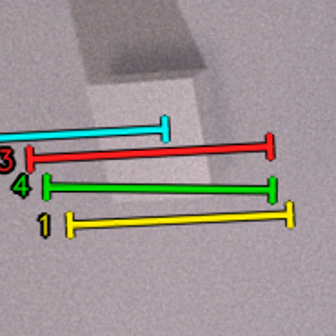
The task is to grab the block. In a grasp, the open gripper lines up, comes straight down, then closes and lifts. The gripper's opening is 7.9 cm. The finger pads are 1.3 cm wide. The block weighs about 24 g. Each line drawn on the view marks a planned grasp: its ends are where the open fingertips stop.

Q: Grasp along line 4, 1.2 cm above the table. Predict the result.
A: It's held firmly, and lifts cleanly.
